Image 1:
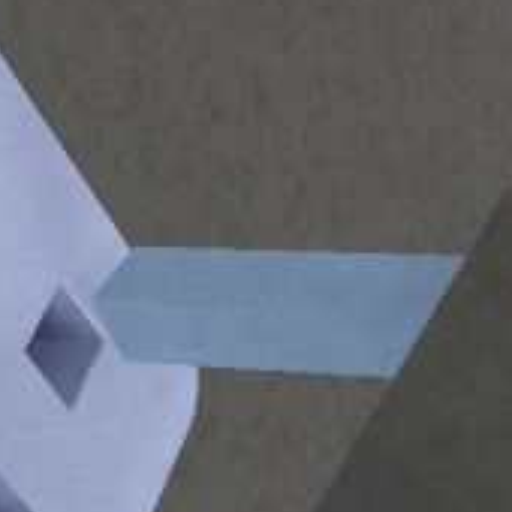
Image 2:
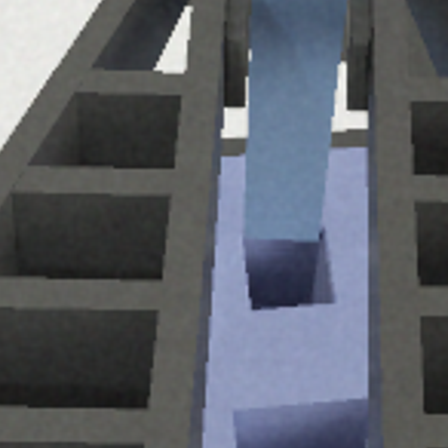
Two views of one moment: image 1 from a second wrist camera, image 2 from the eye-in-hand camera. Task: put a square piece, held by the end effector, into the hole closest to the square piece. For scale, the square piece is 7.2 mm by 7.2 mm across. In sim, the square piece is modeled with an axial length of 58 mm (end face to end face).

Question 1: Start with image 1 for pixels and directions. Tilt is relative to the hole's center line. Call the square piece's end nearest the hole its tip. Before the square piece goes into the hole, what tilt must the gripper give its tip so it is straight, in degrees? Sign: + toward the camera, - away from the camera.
+7°
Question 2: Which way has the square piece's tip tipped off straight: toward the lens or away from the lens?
Away from the lens, by 7°.
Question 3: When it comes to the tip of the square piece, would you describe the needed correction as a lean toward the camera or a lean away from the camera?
Toward
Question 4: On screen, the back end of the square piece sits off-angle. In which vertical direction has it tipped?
Down
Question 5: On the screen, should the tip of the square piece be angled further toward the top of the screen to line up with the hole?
No
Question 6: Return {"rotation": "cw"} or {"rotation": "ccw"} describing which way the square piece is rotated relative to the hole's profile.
{"rotation": "cw"}
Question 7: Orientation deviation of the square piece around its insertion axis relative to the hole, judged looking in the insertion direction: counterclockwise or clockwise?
clockwise
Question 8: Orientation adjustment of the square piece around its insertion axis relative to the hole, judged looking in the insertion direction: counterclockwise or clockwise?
counterclockwise
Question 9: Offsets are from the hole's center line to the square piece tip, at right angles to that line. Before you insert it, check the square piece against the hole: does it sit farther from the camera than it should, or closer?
Farther
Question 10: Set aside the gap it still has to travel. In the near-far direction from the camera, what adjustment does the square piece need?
Move it nearer the camera.
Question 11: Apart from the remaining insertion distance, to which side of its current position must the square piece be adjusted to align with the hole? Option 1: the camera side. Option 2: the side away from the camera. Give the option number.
1
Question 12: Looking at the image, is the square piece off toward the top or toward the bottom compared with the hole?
It's off toward the top of the image.
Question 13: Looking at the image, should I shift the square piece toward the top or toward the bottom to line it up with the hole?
Shift it toward the bottom of the image.
